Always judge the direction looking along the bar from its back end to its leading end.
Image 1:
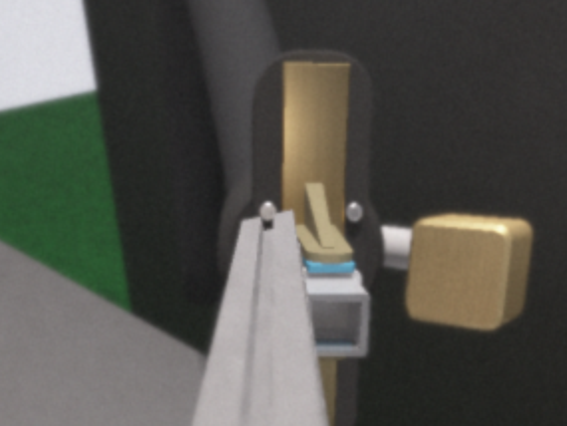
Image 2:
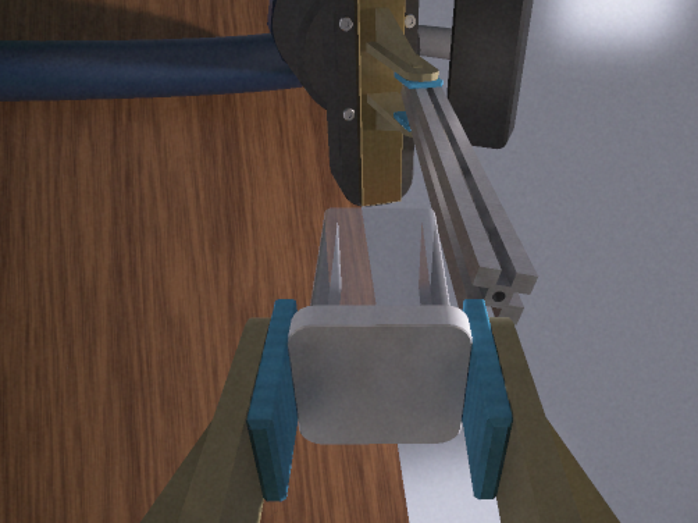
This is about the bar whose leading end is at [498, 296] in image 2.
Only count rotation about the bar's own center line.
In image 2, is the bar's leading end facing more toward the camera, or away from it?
toward
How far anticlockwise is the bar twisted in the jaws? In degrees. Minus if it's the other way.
13
